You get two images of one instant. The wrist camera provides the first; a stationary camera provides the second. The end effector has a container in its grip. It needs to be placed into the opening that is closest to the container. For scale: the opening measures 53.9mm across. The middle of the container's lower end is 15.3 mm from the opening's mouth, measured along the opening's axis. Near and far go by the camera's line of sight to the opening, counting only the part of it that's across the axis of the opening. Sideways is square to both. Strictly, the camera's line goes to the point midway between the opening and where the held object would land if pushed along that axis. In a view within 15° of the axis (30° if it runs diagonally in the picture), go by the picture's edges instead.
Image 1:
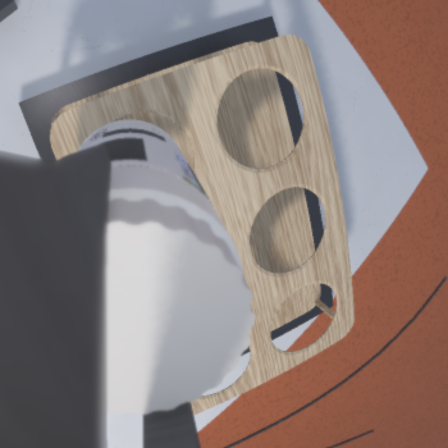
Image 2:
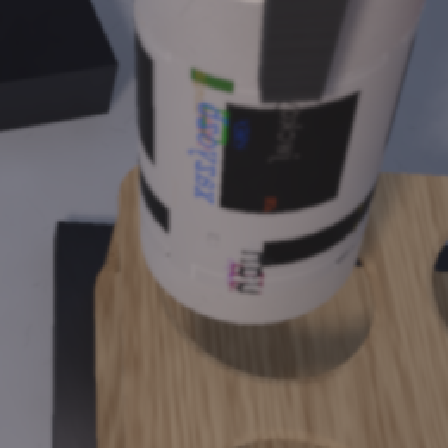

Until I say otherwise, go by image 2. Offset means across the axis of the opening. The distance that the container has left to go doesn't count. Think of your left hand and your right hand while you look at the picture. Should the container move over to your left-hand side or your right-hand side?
It should move over to the right-hand side.
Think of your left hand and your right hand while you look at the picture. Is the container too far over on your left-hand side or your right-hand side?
It's too far over on the left-hand side.
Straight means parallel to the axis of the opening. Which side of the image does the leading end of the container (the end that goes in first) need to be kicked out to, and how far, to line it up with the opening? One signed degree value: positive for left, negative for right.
10°
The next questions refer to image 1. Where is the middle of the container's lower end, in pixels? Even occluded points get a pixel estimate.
[129, 175]
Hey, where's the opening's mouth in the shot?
[143, 167]
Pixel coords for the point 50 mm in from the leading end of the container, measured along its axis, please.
[130, 217]
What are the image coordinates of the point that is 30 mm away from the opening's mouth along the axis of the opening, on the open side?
[158, 180]
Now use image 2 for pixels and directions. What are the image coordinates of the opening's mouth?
[269, 283]
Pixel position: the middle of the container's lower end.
[247, 237]
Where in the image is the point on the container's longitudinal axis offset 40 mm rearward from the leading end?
[259, 127]
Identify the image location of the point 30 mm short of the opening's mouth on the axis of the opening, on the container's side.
[304, 213]
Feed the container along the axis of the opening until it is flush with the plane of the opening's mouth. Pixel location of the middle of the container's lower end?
[232, 272]
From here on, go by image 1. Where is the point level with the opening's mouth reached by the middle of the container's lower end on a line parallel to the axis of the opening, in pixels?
[123, 168]
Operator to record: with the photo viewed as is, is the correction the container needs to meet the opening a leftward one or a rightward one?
Rightward
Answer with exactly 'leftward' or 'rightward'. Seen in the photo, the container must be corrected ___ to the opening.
rightward
